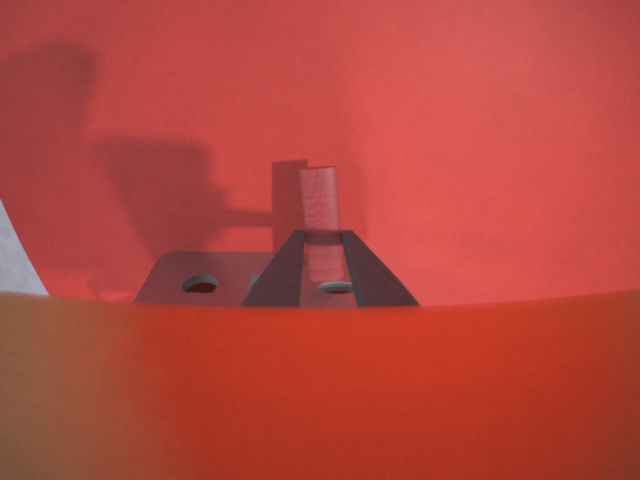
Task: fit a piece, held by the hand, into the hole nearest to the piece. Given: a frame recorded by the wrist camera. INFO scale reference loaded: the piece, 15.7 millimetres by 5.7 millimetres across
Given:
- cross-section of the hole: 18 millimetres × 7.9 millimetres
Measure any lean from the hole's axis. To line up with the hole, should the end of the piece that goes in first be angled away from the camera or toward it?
away
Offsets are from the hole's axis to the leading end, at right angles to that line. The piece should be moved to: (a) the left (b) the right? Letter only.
b
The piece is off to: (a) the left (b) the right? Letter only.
a
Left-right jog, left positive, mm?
-5.6 mm
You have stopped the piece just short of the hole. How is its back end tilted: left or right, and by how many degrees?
Left, 5.5°
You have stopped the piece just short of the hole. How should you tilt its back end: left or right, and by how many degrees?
Right, 5.5°
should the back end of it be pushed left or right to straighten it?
right
